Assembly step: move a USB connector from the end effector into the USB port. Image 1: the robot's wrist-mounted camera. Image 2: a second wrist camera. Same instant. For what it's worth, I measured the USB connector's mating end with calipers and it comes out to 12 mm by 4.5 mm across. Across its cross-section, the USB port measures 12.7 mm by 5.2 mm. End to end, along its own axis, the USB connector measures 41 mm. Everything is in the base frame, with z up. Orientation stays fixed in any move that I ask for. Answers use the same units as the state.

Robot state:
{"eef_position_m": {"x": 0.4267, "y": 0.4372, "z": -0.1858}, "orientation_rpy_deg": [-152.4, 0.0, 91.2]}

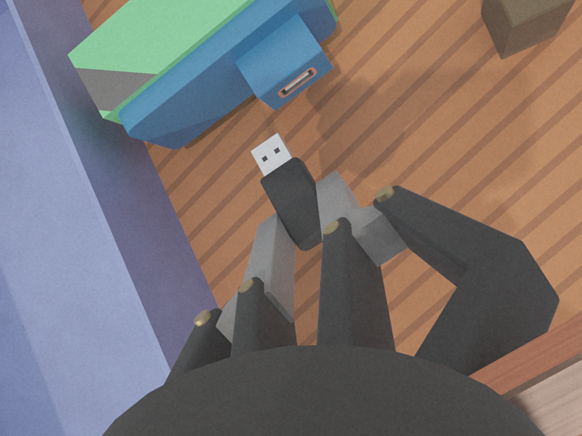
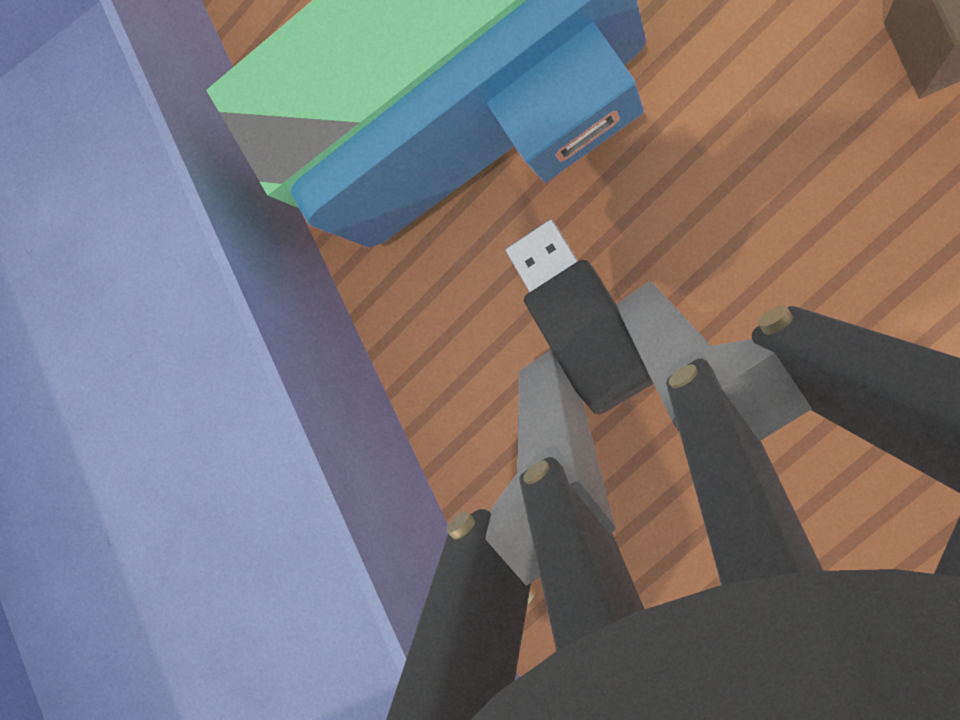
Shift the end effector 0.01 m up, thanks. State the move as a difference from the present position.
{"x": 0.0000, "y": 0.0000, "z": 0.0100}
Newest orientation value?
[-152.4, 0.0, 91.2]
